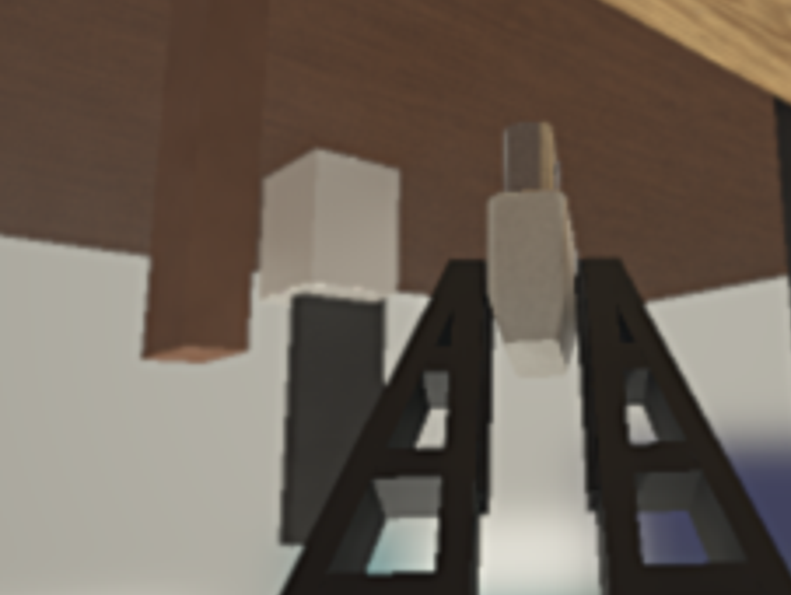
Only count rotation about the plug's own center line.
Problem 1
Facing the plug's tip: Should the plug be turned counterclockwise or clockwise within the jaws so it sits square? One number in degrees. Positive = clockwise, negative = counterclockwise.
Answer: -7
